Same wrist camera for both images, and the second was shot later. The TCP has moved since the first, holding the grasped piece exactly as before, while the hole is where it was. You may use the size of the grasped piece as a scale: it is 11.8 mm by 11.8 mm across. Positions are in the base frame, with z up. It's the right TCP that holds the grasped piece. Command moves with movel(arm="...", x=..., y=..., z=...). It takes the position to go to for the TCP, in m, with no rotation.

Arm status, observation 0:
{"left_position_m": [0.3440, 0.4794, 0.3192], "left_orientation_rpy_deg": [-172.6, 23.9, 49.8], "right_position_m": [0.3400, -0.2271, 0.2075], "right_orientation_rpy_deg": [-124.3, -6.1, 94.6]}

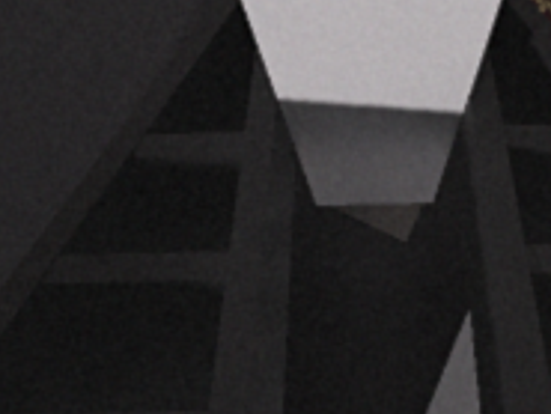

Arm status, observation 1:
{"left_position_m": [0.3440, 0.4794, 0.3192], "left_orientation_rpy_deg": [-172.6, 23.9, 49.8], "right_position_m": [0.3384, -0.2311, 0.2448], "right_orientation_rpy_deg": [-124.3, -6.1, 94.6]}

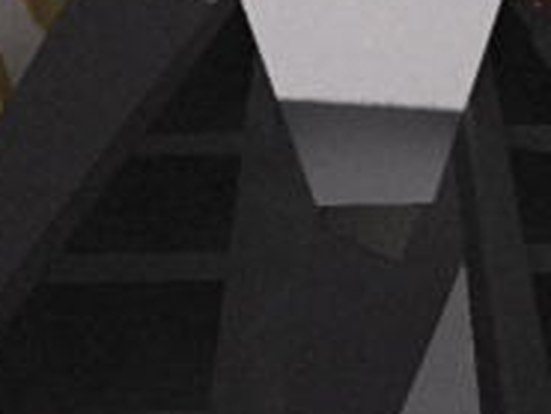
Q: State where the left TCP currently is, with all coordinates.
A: [0.3440, 0.4794, 0.3192]
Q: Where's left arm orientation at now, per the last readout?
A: [-172.6, 23.9, 49.8]
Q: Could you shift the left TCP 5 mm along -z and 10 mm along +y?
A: movel(arm="left", x=0.3440, y=0.4894, z=0.3142)
